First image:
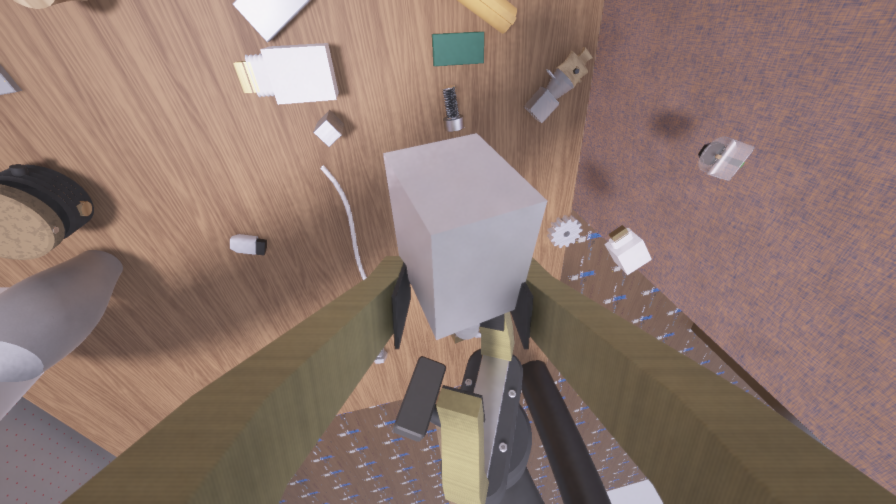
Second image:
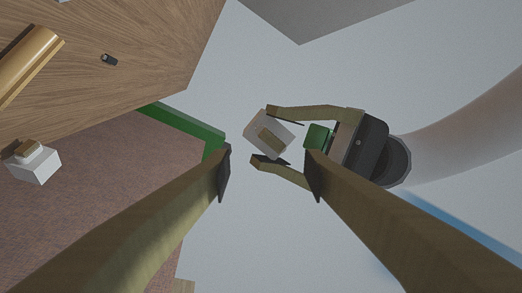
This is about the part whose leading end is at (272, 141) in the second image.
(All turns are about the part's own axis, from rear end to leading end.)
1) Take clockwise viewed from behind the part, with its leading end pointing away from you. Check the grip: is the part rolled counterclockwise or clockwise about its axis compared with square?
counterclockwise
